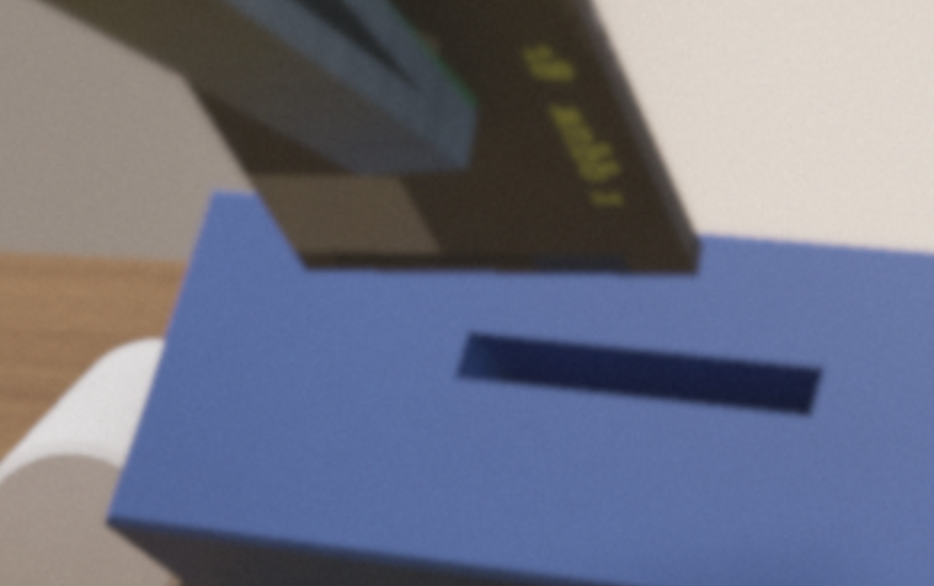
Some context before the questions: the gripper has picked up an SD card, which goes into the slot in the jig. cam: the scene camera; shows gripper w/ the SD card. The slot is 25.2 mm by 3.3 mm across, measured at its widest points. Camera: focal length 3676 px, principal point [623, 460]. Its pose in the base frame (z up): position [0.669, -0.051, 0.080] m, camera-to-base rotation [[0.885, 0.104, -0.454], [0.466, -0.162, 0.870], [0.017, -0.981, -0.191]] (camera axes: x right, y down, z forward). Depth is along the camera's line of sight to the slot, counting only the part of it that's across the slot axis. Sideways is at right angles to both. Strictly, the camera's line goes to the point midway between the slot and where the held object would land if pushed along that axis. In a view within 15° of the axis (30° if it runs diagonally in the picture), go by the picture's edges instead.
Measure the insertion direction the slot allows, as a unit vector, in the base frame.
[0.00, 0.85, -0.53]
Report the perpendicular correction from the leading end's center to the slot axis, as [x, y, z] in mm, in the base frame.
[0.0, 0.7, 1.1]
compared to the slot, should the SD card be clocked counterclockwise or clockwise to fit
clockwise
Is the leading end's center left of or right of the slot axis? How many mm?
left, 1.1 mm
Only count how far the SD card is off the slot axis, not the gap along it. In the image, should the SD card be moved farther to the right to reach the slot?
Yes
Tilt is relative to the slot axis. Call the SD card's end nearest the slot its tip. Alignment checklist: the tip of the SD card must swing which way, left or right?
right
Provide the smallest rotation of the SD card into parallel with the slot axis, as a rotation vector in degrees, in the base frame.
[5, -4, -7]
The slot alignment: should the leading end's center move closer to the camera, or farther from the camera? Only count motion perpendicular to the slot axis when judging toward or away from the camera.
farther
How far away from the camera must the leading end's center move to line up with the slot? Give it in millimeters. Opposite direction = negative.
0.8
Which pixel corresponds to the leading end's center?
[502, 260]
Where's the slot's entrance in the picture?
[635, 373]
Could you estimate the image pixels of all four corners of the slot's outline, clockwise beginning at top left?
[468, 331], [824, 367], [811, 417], [454, 378]
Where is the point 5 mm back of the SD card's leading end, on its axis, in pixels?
[479, 217]
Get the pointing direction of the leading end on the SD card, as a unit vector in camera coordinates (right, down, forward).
[0.24, 0.44, 0.86]
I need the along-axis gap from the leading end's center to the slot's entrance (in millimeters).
19.3 mm
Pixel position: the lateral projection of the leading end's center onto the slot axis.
[508, 239]
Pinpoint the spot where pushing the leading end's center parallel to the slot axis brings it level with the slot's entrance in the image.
[630, 392]
